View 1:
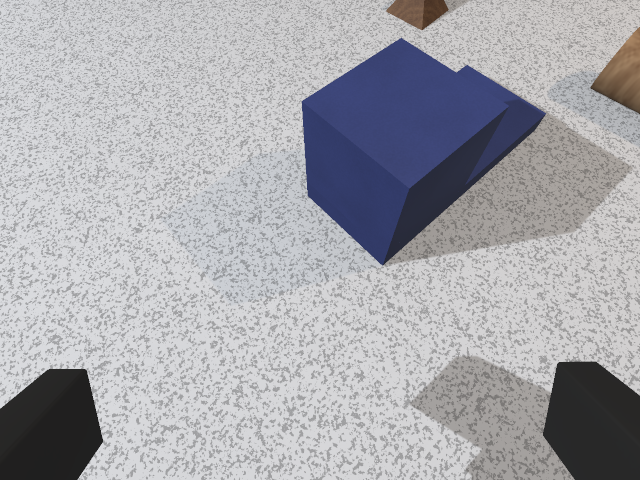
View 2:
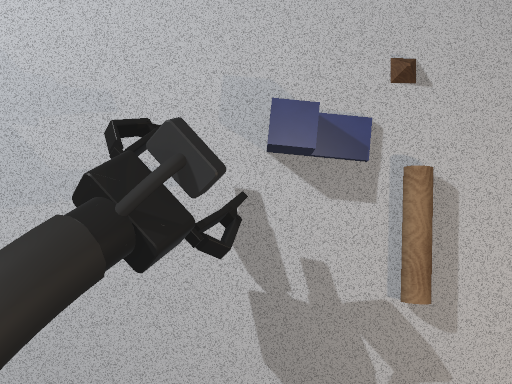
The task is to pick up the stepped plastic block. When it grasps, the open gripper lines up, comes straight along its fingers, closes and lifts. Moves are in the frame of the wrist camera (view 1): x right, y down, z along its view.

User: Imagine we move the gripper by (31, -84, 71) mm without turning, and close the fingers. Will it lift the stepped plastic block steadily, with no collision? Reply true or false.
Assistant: true

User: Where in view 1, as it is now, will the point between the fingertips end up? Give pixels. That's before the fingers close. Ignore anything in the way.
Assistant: (395, 125)

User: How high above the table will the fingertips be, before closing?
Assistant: 48 mm

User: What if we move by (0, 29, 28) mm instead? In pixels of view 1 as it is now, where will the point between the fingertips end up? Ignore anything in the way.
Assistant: (321, 460)

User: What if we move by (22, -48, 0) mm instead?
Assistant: (418, 188)
